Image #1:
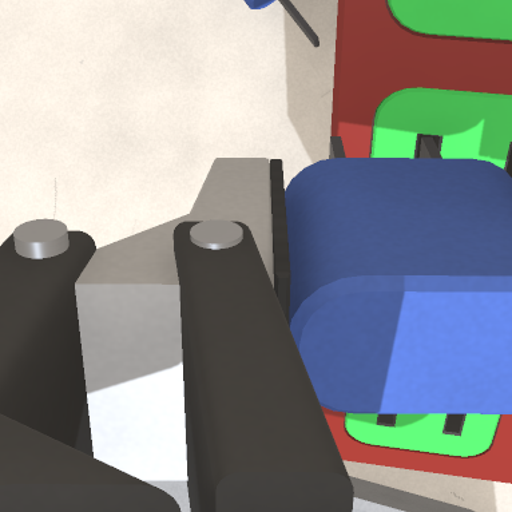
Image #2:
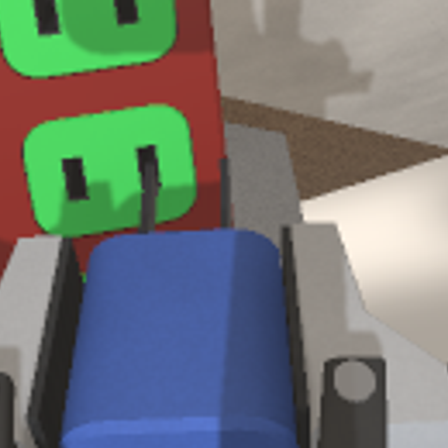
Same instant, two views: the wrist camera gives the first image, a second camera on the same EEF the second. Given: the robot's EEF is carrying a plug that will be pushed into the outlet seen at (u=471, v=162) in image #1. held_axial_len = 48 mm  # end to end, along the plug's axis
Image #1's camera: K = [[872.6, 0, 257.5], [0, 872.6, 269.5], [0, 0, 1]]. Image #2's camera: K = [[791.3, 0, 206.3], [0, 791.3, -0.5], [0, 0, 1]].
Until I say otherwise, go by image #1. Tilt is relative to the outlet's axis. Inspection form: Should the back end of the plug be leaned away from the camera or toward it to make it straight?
The back end should be leaned 14.8° away from the camera.

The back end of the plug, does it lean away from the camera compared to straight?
No

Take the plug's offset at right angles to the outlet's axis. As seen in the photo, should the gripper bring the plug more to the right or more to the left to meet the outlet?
It should bring it more to the right.

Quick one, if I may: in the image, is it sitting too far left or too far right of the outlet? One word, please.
left

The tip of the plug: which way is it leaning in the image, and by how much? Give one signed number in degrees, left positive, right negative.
11.0°

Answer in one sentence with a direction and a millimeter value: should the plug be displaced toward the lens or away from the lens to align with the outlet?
It should be displaced 2.0 mm away from the lens.

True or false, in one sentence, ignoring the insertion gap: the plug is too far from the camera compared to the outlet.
False, it is not too far from the camera.

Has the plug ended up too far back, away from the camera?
No
